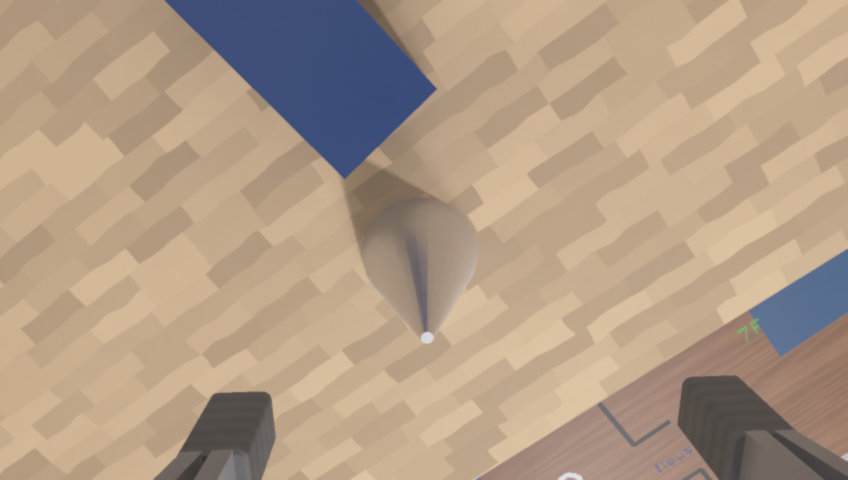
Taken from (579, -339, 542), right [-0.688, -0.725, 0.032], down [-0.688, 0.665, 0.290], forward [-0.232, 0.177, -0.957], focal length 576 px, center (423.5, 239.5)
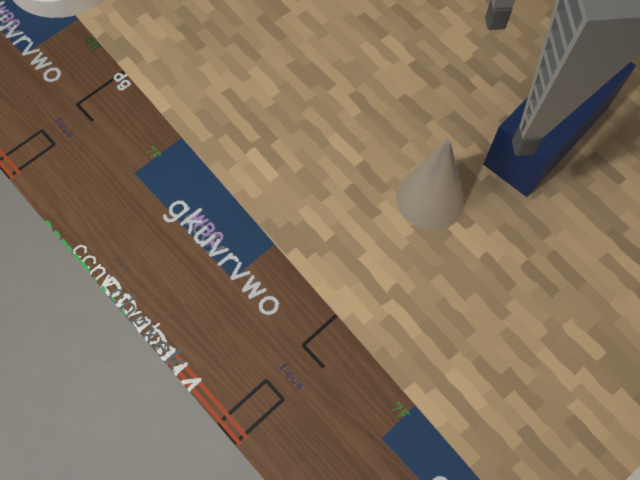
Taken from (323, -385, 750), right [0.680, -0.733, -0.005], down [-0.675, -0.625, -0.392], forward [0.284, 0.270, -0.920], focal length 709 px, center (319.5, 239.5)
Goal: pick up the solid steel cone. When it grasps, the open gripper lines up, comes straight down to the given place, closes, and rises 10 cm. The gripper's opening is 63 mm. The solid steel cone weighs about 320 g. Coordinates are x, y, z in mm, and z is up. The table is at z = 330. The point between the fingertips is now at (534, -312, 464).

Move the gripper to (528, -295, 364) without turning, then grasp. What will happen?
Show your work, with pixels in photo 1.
Open fingertips: (319, 282) and (510, 276)
Their height above the table: 34 mm
Way in: clear.
The fingers overlap it by 38 mm from their tips.
Width at the pads: 23 mm
Once gripped, the pads press on it about 15° from head-on.
Weight: about 320 g
Center of mass: (421, 271), 3 mm horizontally from the middle of where it's gripped
The pads can hold that.
Answer: It's held firmly, and lifts cleanly.
